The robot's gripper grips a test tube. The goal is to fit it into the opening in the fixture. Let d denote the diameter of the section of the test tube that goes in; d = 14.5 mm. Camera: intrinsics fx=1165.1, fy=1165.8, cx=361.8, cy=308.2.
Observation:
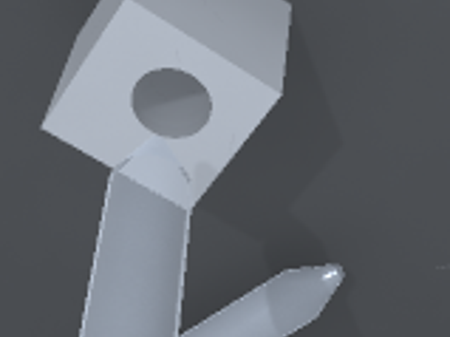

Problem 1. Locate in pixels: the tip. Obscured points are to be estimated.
(157, 144)

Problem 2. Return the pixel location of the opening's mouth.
(171, 104)

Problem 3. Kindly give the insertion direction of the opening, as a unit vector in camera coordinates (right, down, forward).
[0.00, -0.65, 0.76]

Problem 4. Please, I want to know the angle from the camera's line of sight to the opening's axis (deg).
32

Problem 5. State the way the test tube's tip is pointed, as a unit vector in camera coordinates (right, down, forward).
[-0.04, -0.69, 0.72]

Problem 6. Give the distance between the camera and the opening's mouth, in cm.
23.5 cm

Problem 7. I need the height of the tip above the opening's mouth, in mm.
18.5

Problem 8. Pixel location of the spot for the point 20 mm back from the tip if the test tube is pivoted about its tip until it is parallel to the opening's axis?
(141, 208)

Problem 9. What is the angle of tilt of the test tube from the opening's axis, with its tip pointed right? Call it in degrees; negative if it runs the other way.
-3

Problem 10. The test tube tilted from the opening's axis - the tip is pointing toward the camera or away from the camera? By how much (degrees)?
2° toward

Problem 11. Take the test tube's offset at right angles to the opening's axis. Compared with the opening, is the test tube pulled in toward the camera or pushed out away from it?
Pulled in

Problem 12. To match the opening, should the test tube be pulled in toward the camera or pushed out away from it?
Pushed out

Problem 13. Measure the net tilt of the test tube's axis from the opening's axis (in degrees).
4
